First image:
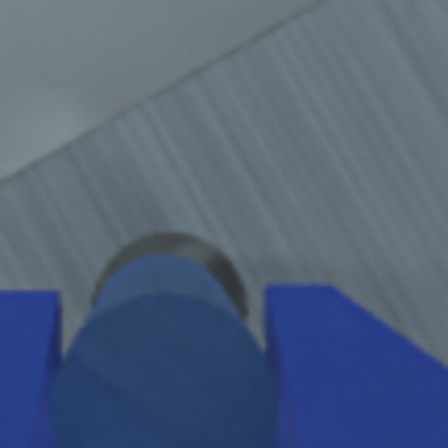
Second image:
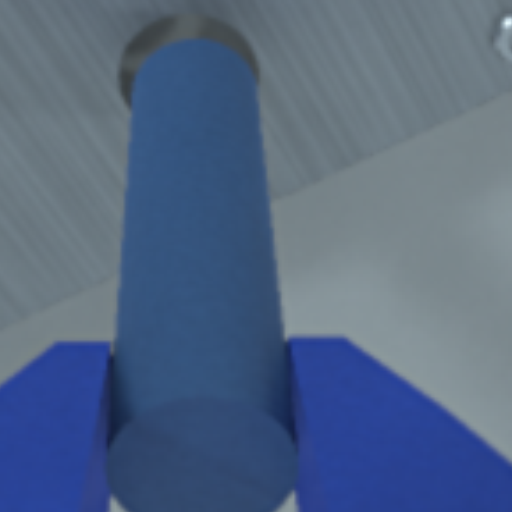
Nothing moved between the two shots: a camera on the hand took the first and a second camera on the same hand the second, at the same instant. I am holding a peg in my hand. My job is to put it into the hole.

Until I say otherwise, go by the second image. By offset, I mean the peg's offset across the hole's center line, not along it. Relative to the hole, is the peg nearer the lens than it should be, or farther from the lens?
Nearer
